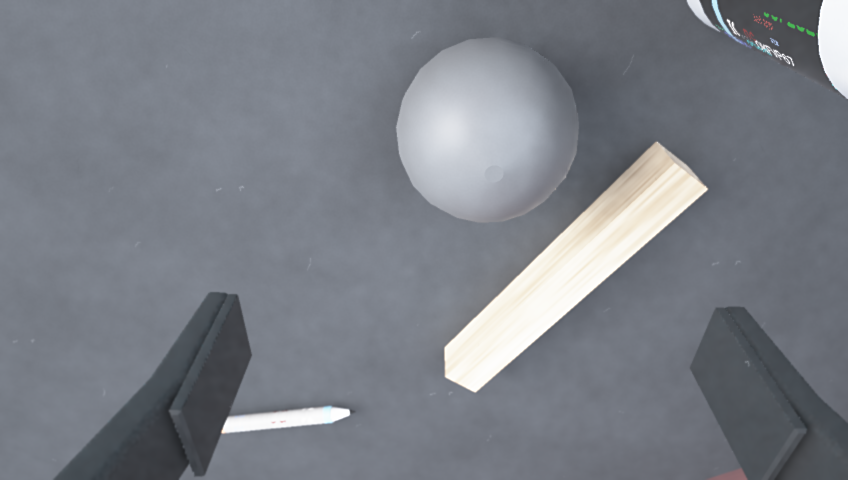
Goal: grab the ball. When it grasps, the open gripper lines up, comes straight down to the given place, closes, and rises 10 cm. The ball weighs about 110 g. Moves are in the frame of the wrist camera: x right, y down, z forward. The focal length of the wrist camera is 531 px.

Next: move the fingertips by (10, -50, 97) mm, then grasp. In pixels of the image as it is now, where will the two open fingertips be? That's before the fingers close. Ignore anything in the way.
(354, 158) and (599, 164)

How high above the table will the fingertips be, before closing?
40 mm

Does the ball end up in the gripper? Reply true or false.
true
